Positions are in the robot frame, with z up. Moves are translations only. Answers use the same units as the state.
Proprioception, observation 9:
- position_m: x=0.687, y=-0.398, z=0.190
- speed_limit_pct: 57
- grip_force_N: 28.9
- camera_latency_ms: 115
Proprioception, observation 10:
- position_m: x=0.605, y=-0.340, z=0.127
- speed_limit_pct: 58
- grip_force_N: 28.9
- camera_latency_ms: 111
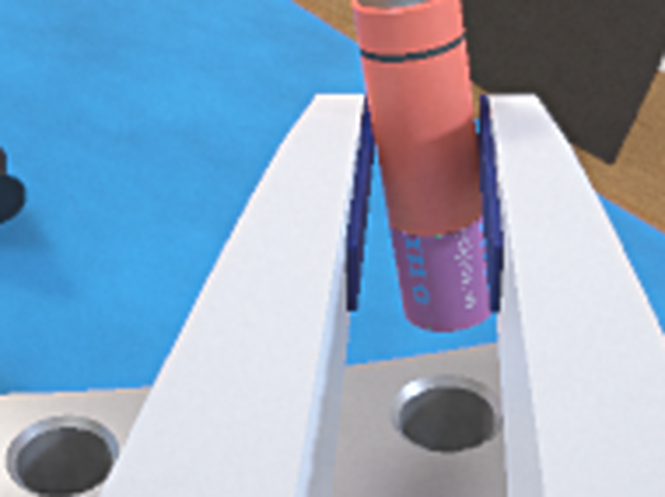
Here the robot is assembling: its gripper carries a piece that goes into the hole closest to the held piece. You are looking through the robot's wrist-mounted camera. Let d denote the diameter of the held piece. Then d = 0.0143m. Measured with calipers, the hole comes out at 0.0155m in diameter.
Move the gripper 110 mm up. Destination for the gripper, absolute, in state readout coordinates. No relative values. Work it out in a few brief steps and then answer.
Now at x=0.605, y=-0.340, z=0.127
Move by x=0.000, y=0.000, z=0.110
x: 0.605 + 0.000 = 0.605
y: -0.340 + 0.000 = -0.340
z: 0.127 + 0.110 = 0.237
=> x=0.605, y=-0.340, z=0.237
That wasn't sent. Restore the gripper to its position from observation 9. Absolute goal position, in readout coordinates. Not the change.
x=0.687, y=-0.398, z=0.190
